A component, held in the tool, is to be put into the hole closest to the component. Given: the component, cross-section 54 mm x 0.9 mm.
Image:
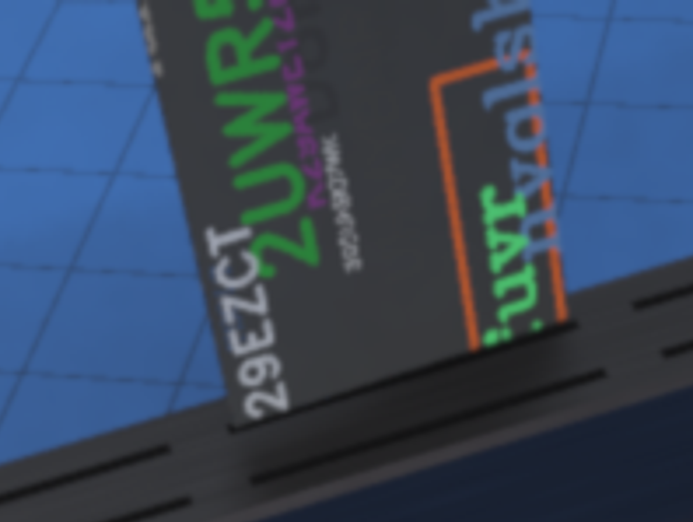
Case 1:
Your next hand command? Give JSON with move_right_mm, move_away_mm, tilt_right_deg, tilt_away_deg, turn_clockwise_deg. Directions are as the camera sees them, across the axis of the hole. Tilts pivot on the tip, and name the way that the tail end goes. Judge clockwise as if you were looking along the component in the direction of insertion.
{"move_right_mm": 0.0, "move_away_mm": 0.5, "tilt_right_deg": 4, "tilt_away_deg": -20, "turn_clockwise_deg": 5}
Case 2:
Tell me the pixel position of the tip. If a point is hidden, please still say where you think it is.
[404, 371]
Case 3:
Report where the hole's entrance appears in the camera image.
[405, 376]
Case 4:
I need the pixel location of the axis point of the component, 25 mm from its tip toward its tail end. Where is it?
[375, 208]
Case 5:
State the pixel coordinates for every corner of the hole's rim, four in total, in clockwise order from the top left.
[227, 424], [573, 319], [578, 328], [231, 434]
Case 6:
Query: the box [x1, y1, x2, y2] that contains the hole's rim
[227, 319, 578, 434]
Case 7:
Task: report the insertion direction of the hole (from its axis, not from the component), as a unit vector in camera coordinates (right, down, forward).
[0.05, 0.55, 0.83]
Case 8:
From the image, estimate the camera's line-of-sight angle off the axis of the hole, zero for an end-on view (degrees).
45°
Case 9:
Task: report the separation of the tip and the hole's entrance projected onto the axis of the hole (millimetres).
1.6 mm
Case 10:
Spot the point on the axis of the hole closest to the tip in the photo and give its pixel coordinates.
[404, 368]
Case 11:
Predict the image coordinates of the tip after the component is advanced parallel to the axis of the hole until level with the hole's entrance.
[405, 378]
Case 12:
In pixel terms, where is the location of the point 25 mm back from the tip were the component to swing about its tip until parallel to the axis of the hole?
[392, 239]
